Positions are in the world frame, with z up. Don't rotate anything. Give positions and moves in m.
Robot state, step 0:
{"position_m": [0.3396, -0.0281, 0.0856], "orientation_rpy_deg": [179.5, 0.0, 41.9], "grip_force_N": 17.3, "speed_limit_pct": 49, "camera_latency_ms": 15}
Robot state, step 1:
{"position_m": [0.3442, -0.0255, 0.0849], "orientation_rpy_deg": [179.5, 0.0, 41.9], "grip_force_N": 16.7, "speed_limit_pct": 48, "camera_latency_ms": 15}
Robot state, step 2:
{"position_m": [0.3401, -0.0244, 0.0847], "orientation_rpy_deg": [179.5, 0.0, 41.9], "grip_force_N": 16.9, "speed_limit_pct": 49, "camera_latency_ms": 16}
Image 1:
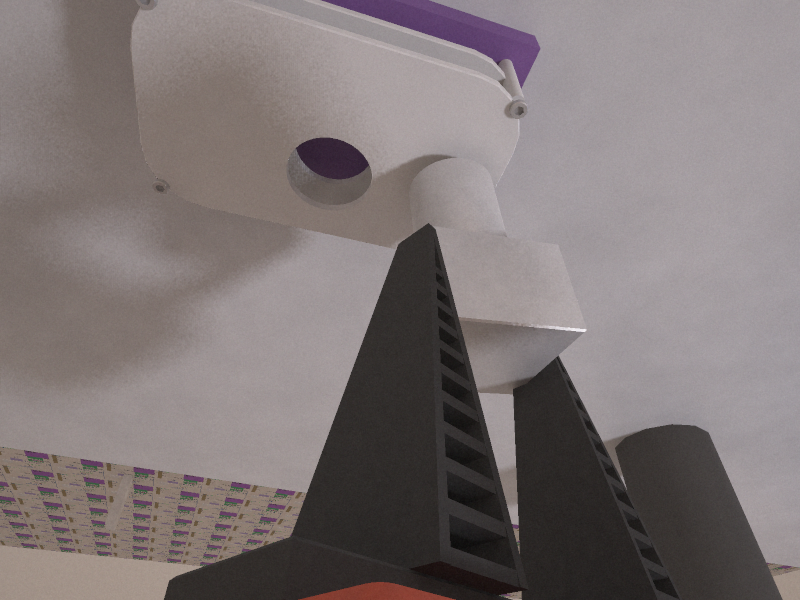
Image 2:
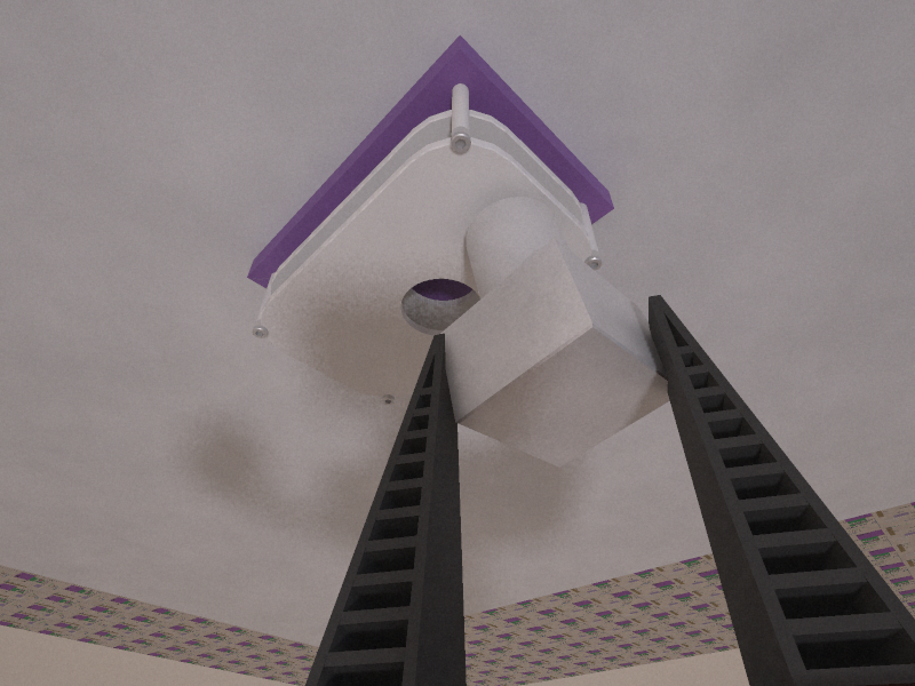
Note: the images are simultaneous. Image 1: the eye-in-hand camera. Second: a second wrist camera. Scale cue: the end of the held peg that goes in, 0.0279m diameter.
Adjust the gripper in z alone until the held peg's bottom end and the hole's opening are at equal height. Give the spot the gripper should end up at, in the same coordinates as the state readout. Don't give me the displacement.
[0.3401, -0.0244, 0.0809]
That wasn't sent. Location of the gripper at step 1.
[0.3442, -0.0255, 0.0849]
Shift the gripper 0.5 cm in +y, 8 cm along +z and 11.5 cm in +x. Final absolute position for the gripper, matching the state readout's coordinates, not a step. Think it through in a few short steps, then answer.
Now at [0.3401, -0.0244, 0.0847]
Move by [0.1150, 0.0050, 0.0800]
x: 0.3401 + 0.1150 = 0.4551
y: -0.0244 + 0.0050 = -0.0194
z: 0.0847 + 0.0800 = 0.1647
Answer: [0.4551, -0.0194, 0.1647]
